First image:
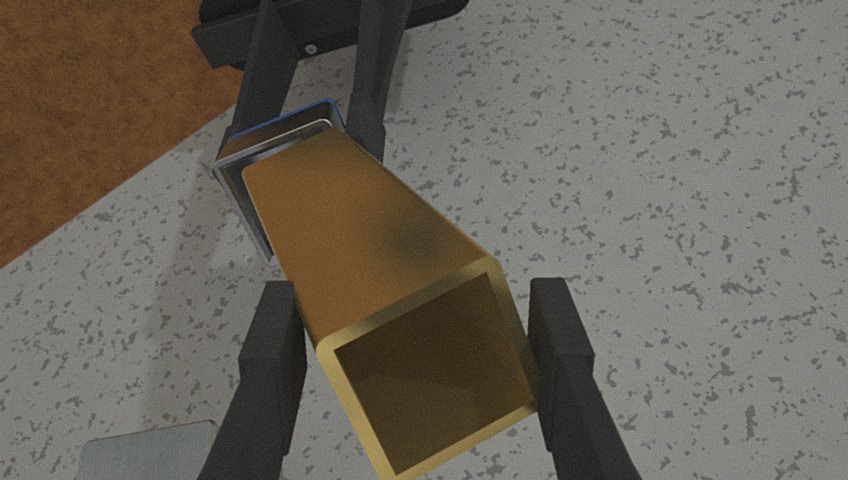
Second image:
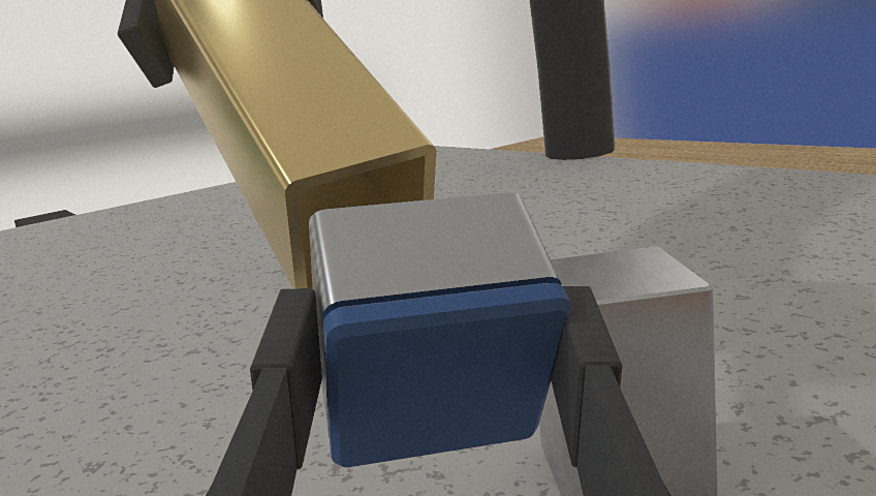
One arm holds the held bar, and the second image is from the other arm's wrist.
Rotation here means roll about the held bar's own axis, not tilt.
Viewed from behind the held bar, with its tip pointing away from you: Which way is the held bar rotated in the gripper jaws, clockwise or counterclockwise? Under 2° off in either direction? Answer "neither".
counterclockwise
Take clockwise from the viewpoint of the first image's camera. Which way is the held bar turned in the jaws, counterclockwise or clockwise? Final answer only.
counterclockwise
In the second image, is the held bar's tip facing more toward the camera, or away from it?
toward
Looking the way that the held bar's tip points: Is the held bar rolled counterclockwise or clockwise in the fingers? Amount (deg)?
counterclockwise, 21°
